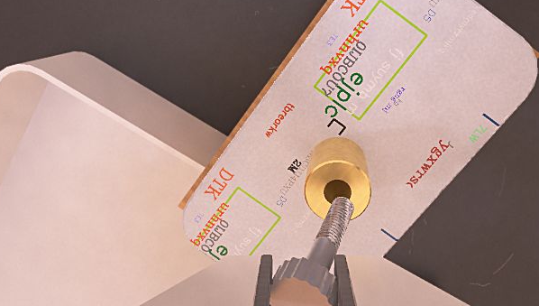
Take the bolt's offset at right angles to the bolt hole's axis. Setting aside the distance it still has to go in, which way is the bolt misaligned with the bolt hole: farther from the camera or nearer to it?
Farther
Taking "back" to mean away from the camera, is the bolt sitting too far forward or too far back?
too far back
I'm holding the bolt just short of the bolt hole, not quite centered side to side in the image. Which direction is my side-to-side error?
Rightward.
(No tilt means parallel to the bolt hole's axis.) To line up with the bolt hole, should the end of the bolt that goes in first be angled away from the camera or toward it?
away
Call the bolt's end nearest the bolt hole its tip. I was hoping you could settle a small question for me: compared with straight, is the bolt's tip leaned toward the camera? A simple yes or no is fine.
Yes
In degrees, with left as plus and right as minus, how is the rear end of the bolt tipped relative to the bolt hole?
+16°
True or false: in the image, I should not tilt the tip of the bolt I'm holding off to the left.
False
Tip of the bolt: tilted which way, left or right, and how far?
16° to the right
